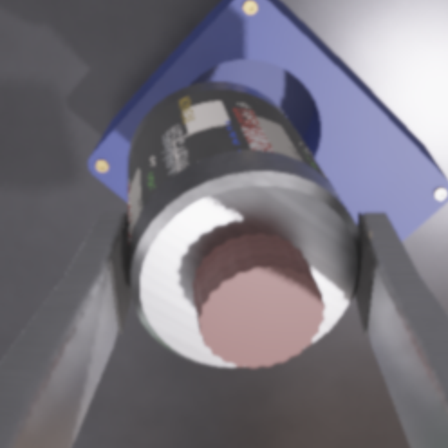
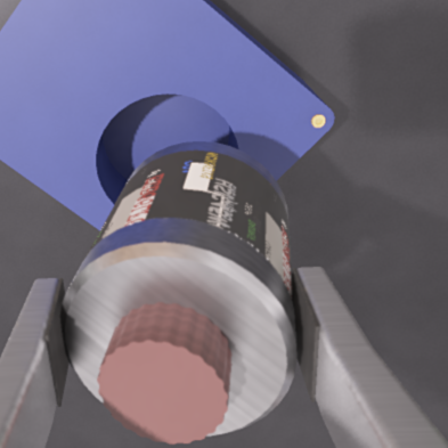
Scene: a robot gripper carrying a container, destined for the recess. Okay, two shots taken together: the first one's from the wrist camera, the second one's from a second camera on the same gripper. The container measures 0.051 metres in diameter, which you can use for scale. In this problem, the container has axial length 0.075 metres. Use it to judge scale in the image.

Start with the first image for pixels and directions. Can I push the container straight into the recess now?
No. Tilt the container's rear end 11° left, pivoting on its leading end. Shift the container 10.2 mm right and 3.1 mm away from the camera. Then slide it straight in.
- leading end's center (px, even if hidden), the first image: [213, 161]
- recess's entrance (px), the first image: [247, 131]
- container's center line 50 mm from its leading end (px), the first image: [241, 251]
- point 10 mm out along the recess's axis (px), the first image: [247, 142]
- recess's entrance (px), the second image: [166, 163]
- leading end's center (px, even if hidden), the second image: [202, 216]
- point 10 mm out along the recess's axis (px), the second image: [167, 174]
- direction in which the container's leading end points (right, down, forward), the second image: [0.25, -0.39, 0.88]
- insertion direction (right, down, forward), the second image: [0.07, -0.41, 0.91]
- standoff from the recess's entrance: 34.7 mm
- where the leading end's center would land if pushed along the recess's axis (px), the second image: [194, 171]
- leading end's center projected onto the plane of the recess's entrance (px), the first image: [218, 121]
